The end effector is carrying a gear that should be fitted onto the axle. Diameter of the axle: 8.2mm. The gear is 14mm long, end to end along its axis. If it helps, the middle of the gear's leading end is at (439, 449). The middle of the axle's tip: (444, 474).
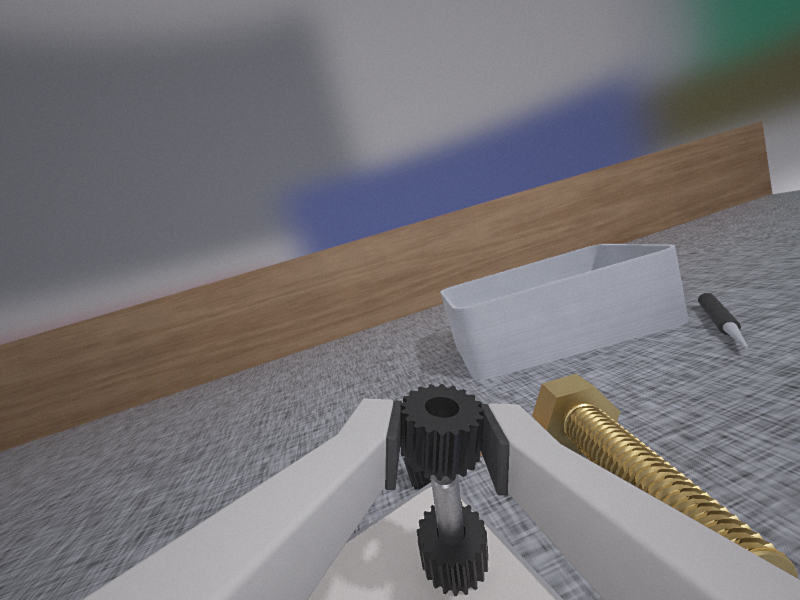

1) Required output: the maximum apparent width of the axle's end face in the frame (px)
24 px

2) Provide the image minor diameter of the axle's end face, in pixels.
20 px

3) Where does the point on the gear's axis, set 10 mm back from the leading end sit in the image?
(441, 419)

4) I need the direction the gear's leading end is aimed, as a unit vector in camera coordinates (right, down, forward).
[-0.01, 0.94, 0.34]

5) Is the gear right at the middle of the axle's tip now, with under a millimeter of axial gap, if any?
no

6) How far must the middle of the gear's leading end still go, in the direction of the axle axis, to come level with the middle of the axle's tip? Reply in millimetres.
10.9 mm

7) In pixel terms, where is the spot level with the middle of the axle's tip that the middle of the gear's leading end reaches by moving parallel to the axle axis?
(443, 477)

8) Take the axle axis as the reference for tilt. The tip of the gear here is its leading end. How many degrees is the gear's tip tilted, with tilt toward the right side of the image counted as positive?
-8.3°

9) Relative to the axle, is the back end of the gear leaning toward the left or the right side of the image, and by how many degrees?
Toward the right side, 8.3 degrees

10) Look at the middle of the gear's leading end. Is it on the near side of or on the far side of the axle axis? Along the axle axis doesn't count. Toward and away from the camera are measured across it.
near side

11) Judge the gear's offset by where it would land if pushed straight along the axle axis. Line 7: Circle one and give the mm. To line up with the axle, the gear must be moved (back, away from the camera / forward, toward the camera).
Back, away from the camera, 0.8 mm

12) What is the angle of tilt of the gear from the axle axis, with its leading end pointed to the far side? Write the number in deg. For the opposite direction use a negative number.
-4.0

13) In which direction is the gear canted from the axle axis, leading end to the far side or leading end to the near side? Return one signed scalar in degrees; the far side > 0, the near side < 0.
-4.0
